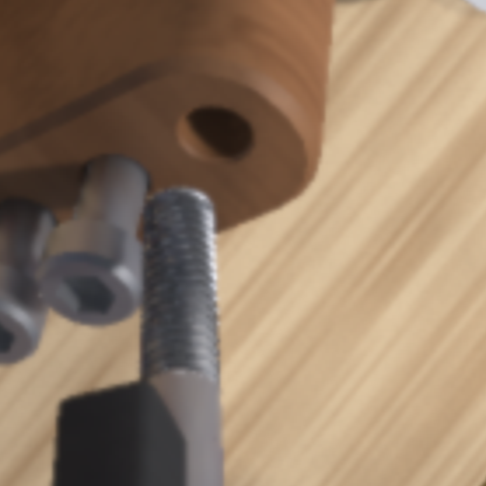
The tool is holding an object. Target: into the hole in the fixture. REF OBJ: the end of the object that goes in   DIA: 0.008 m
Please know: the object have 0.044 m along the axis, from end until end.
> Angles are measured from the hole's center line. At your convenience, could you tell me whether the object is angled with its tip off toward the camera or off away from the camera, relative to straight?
Away

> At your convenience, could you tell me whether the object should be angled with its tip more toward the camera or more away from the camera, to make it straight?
Toward

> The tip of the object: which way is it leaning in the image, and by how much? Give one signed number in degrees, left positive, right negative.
9°

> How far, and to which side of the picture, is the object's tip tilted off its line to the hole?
9° to the left

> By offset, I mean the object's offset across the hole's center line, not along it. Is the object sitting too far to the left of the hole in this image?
Yes

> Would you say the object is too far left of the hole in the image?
Yes

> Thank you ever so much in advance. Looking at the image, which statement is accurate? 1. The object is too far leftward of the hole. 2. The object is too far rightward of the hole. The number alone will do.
1
